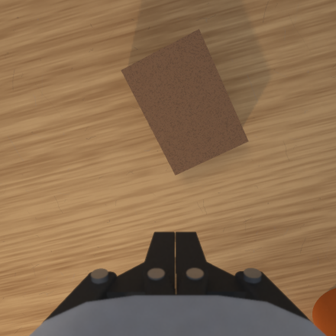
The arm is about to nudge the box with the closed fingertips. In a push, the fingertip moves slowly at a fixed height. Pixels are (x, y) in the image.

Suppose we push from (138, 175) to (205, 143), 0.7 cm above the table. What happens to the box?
It slides, and turns counterclockwise by about 45° (seen from above).
